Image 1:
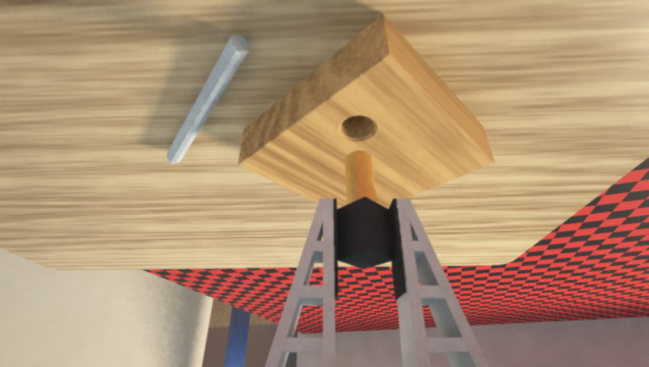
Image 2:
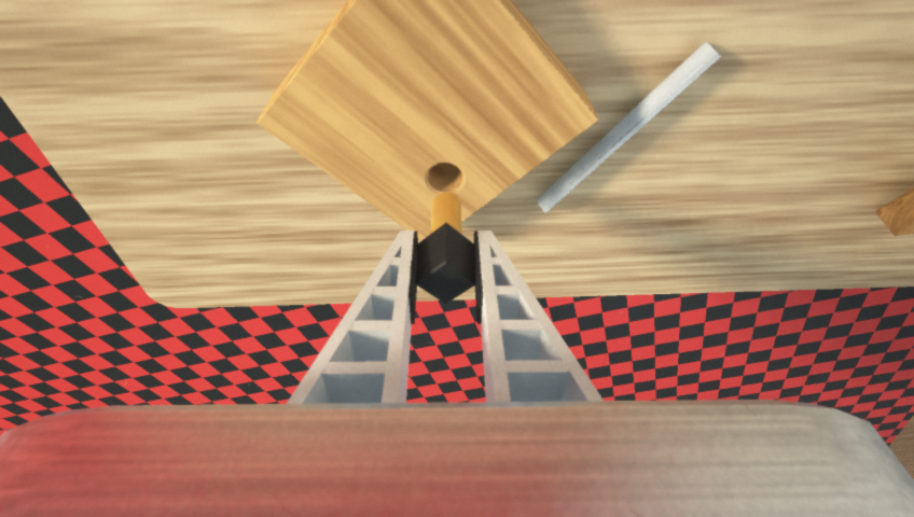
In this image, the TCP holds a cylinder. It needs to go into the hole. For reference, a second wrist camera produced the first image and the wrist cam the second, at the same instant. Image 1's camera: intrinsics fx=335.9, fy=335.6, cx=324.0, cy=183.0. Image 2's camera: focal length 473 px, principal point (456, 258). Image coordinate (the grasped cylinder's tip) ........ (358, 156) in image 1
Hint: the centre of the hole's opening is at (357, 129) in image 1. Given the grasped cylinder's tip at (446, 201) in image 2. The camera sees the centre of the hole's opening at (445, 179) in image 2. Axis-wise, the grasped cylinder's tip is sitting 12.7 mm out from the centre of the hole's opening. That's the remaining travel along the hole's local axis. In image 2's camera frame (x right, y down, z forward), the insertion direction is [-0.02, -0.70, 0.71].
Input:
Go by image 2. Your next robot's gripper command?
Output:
It's lined up and straight, so push it straight in.

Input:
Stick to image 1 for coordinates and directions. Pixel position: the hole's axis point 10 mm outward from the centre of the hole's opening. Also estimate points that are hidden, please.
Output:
(359, 150)

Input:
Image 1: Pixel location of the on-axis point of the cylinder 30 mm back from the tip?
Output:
(364, 235)

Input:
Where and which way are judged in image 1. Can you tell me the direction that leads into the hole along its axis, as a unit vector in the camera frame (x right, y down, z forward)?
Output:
[0.00, -0.85, 0.53]

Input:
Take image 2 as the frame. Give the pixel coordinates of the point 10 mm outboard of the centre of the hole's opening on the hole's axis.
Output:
(445, 196)

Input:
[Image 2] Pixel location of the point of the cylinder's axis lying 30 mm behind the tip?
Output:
(445, 265)

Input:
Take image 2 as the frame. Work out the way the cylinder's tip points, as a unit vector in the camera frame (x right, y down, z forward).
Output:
[-0.01, -0.70, 0.71]

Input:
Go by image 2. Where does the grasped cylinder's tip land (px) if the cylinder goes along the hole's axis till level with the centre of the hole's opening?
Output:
(446, 179)

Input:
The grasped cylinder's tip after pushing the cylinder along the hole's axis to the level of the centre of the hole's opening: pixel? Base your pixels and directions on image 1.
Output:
(356, 129)
